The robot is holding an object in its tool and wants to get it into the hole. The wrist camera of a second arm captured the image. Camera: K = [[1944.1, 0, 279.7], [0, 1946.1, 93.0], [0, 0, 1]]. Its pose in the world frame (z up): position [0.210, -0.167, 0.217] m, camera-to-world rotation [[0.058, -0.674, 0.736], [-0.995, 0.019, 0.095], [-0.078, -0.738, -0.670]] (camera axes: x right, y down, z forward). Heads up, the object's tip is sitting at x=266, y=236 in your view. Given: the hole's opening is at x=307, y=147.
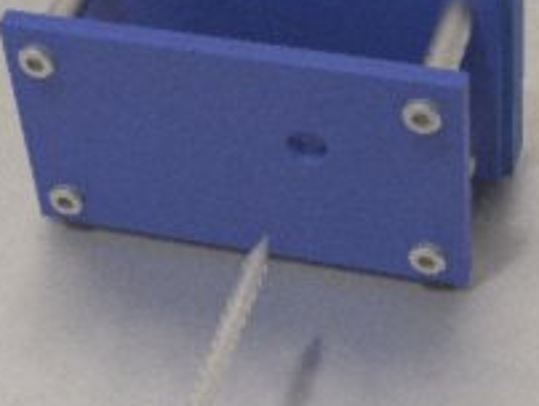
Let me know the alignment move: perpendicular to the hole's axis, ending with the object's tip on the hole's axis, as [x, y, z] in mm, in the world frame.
[-0.1, -0.3, -0.6]
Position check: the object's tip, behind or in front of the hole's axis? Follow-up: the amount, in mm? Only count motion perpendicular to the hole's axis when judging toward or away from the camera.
In front, 0.5 mm
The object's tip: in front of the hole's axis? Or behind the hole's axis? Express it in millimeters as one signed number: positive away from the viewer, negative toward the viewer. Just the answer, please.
-0.5
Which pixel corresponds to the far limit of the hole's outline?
x=302, y=160
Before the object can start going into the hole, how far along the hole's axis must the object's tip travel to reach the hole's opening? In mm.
18.4 mm
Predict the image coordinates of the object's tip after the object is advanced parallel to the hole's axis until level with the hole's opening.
x=304, y=144
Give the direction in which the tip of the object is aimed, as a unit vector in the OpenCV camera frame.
[0.28, -0.66, 0.69]
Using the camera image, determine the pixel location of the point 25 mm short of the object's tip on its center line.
x=210, y=378
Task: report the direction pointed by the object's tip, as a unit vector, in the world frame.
[0.97, -0.23, 0.00]
